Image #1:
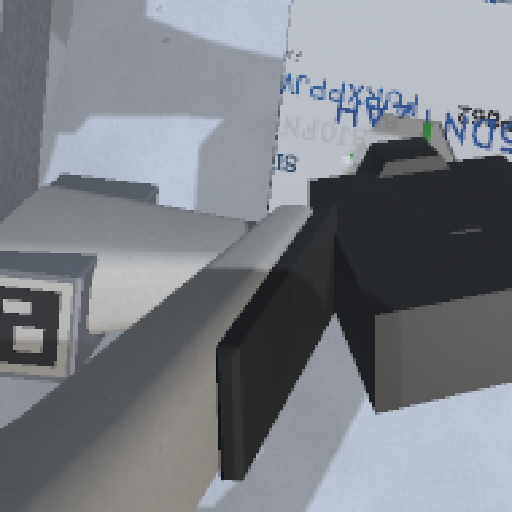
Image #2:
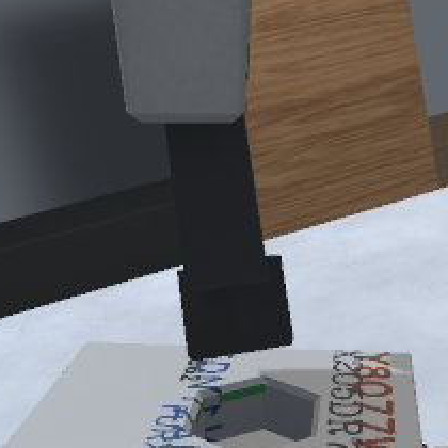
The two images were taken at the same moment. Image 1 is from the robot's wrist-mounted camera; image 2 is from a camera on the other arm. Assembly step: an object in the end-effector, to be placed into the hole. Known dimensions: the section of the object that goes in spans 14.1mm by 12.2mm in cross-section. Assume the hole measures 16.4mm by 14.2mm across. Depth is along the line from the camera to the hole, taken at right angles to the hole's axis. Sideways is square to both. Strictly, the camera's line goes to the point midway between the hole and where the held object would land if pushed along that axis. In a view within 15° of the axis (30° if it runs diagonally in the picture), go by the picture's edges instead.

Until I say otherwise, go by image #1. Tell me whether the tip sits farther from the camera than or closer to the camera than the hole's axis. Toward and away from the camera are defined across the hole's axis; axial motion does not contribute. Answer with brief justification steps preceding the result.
Image #1: tip at x=396, y=182, hole at x=403, y=167
Image #2: tip at x=243, y=352, hole at x=254, y=411
Let g be the gap along the axis, d the offset away from image #1's camera, and s the offset to the right in image #1
s ≈ 0.3 mm
In image #1 it looks 2.1 mm out along the axis: 0.47 g + 0.88 d = 2.1
In image #2 it looks 6.9 mm out along the axis: 0.86 g - 0.25 d + 0.45 s = 6.9
Solving: g = 7.4 mm, d = -1.6 mm
Final answer: Closer
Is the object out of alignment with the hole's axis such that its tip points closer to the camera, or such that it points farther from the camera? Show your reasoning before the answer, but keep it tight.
Tip at x=396, y=182
30 mm back along its center line: x=457, y=261
If it were straight, that would be at x=324, y=308
The difference has a component of 85.8 px closer to the camera
At about 8.56 px/mm, that's 85.8 / 8.56 = 10.0 mm
Its tail end leans asin(10.0 / 30) = 19° that way, so its tip points farther from the camera
Final answer: Farther
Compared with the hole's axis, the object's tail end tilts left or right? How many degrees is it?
19 degrees right
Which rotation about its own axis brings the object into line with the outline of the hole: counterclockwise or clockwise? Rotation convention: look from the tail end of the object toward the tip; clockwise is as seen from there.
Clockwise
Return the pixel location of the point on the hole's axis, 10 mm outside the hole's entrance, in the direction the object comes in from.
x=384, y=199
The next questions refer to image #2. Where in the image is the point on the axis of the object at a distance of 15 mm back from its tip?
x=226, y=229
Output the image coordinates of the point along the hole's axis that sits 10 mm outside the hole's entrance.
x=253, y=336
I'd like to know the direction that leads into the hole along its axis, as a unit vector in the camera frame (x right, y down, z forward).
[-0.02, 0.96, 0.28]
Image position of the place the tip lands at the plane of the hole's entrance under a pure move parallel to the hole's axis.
x=244, y=408
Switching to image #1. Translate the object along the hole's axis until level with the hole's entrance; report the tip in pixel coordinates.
x=409, y=159
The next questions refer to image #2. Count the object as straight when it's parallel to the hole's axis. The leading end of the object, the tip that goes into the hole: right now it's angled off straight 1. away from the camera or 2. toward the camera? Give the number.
2
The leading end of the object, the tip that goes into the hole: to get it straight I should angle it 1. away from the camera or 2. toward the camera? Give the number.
1
